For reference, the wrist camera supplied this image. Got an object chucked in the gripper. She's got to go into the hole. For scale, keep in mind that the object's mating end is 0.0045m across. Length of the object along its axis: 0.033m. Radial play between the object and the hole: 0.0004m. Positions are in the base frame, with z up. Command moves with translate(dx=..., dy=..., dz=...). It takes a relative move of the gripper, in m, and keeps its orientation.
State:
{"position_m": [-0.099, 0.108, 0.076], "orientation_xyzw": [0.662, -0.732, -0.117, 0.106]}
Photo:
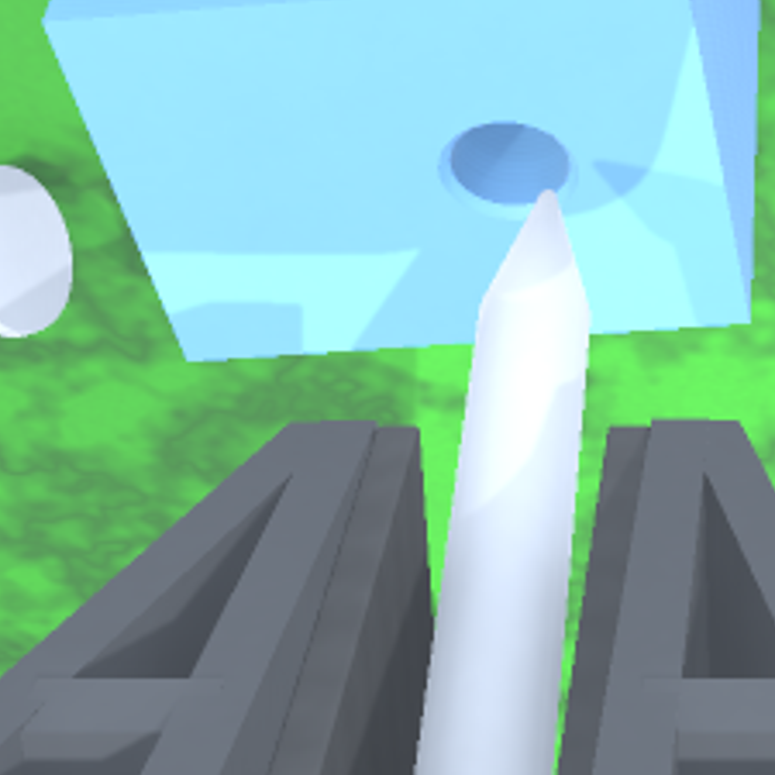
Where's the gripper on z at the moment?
0.076 m
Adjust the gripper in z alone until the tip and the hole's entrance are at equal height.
translate(dx=0.000, dy=0.000, dz=-0.003)
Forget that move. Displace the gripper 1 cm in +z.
translate(dx=0.000, dy=0.000, dz=0.010)
